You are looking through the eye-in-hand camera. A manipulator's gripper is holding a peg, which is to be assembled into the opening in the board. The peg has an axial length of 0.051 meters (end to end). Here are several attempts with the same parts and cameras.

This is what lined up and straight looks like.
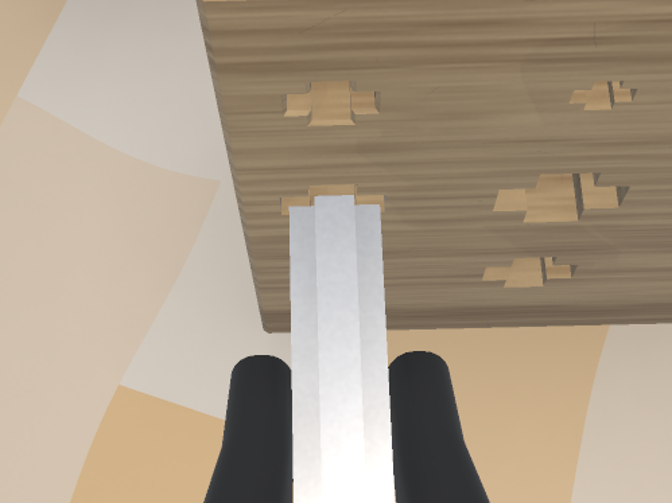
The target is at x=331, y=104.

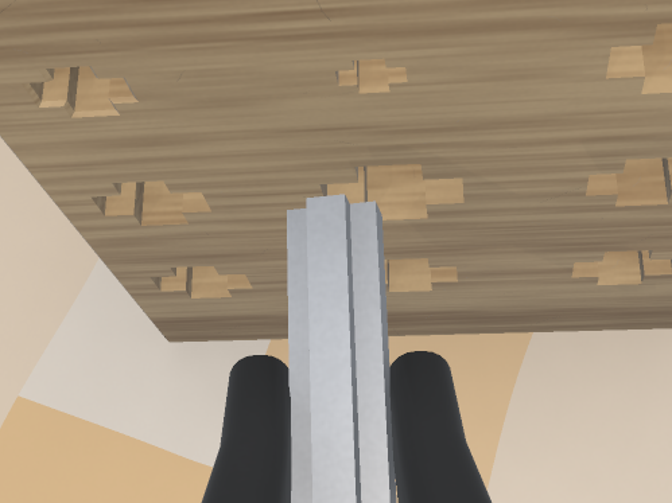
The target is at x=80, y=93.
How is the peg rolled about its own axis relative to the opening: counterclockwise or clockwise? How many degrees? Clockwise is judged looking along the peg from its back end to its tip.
Counterclockwise, 5°

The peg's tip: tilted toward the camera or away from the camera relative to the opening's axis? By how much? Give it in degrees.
0°

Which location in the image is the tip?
x=334, y=212

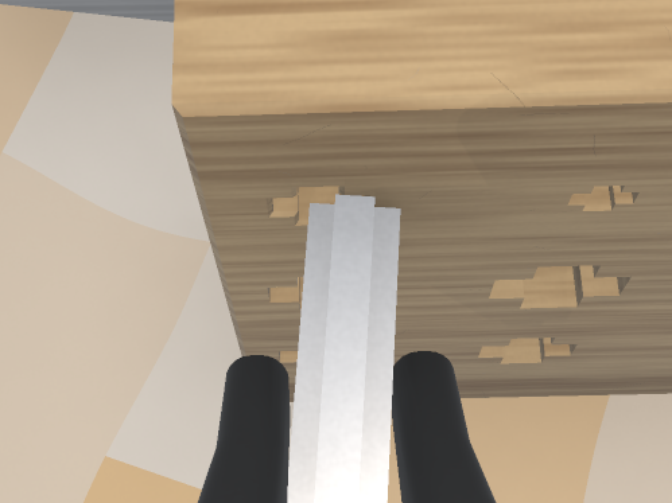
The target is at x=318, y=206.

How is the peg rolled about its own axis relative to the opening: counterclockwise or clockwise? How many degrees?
0°

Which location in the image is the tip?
x=354, y=212

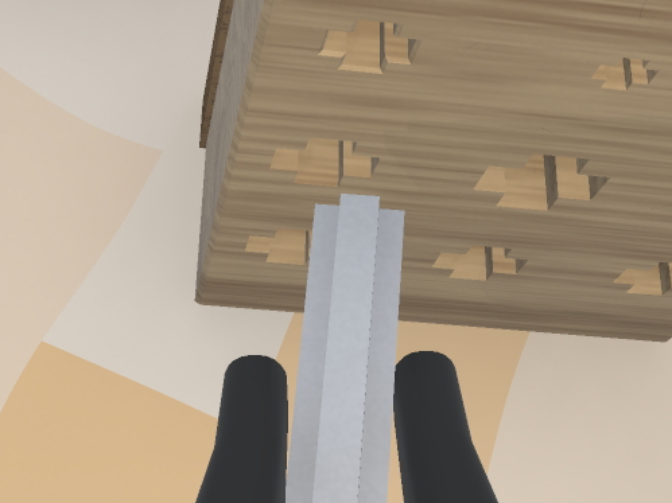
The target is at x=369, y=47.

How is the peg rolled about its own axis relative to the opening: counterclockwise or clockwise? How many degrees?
Counterclockwise, 11°

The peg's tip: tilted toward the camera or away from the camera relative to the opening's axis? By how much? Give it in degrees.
Away, 4°

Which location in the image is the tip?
x=359, y=216

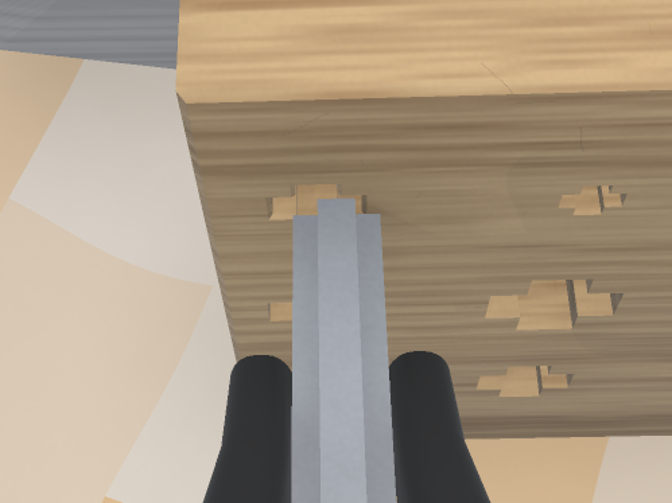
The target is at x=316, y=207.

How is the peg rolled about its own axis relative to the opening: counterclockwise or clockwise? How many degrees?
0°

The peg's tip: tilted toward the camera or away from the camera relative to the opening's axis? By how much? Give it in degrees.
Away, 13°

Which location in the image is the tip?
x=336, y=226

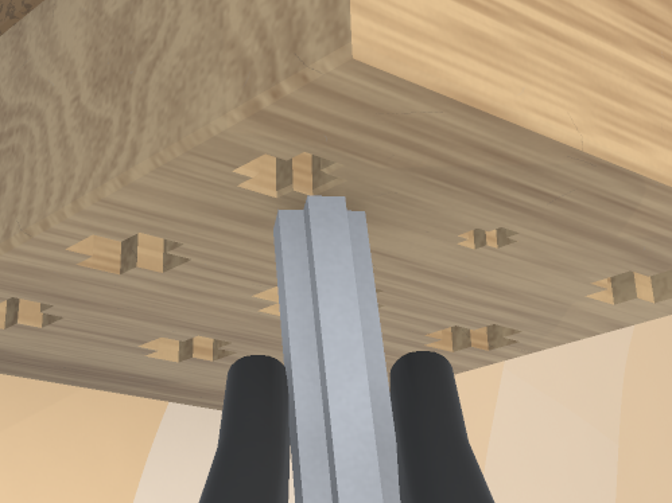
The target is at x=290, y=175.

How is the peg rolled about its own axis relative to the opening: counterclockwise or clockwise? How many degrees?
Counterclockwise, 31°

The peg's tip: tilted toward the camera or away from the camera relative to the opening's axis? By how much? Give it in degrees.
Away, 11°

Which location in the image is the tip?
x=318, y=220

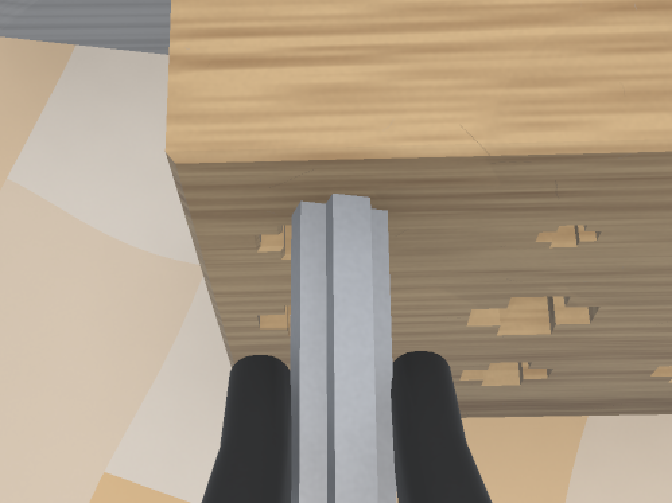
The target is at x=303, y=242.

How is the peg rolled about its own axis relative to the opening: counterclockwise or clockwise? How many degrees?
Clockwise, 16°

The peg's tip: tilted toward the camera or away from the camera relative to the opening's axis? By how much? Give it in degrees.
Away, 2°

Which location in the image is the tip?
x=339, y=213

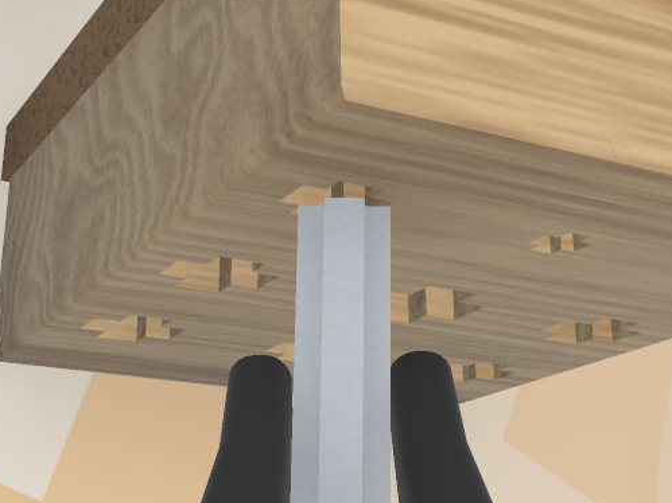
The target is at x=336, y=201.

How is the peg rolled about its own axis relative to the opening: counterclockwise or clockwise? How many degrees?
Counterclockwise, 30°

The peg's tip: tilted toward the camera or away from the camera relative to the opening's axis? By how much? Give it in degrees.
Toward, 3°

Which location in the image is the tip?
x=344, y=211
